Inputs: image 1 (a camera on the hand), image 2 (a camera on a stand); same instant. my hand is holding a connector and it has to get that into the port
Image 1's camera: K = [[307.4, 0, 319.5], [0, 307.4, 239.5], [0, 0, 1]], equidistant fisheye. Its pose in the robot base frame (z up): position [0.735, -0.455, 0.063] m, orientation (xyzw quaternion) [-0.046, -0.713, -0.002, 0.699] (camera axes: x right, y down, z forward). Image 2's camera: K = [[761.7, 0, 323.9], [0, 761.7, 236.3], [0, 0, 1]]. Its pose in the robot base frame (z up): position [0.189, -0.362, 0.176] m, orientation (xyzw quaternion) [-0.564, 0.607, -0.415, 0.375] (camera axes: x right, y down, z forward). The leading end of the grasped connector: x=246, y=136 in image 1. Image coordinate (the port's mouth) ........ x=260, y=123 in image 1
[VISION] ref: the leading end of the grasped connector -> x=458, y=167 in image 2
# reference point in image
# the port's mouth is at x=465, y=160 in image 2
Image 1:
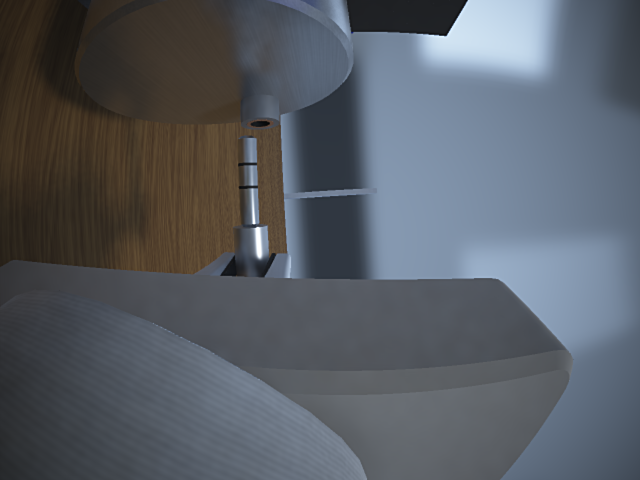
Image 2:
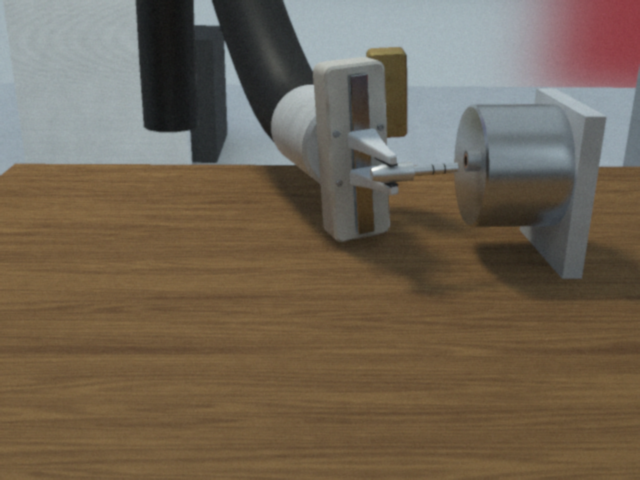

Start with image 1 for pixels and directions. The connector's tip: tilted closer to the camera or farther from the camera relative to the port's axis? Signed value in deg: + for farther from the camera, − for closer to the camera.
-6
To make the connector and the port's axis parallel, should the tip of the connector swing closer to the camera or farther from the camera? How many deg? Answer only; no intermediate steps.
6° farther
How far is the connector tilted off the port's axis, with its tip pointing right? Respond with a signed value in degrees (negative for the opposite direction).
1
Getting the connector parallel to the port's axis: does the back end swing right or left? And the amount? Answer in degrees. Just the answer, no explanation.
1° right
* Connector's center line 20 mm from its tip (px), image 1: x=248, y=196
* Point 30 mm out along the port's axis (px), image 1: x=264, y=212
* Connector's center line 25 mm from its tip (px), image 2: x=419, y=170
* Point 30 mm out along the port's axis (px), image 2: x=418, y=161
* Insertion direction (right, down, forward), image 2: [1.00, -0.02, 0.08]
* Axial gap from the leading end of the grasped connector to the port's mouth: 4 mm
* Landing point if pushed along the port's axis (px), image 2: x=464, y=167
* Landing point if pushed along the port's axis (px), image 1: x=246, y=124
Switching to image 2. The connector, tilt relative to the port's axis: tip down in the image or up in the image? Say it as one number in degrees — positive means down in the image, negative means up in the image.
-4
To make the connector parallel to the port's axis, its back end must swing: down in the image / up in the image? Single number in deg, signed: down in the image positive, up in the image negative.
-4
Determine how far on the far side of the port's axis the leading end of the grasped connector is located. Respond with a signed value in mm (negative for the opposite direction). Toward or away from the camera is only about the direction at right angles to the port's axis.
2
